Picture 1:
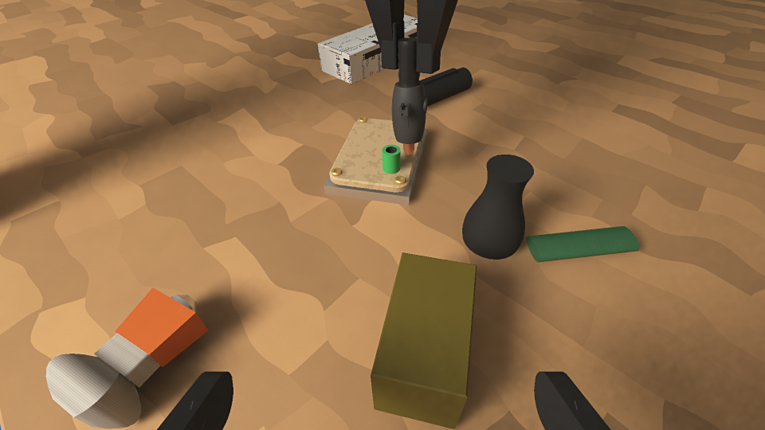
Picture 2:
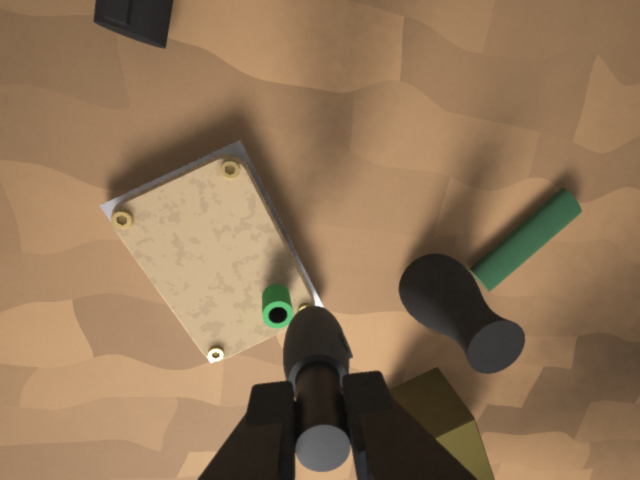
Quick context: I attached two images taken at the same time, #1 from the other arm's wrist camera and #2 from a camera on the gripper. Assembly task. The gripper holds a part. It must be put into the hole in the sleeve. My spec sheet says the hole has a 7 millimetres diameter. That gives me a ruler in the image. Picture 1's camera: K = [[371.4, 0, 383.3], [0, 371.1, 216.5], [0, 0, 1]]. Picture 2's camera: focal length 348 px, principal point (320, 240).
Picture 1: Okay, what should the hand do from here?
Tilt the part's rear end 10° towards the camera, pivoting on its tip. Shift the part 10.4 mm left and 6.6 mm away from the camera. Then guide it straight in.
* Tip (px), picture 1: (408, 153)
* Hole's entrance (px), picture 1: (391, 149)
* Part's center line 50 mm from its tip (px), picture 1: (409, 63)
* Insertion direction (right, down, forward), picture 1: [0.02, 0.71, 0.71]
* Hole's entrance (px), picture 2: (277, 315)
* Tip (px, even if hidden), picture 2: (312, 314)
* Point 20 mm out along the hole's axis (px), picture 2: (281, 349)
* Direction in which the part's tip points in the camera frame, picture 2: [-0.05, -0.21, 0.98]
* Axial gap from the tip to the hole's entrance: 2.0 mm
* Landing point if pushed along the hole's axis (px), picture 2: (311, 311)
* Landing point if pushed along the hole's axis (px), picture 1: (408, 156)
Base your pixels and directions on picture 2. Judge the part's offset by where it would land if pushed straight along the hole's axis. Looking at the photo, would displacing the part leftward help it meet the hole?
Yes
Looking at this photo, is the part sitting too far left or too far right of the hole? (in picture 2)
It's sitting too far right.
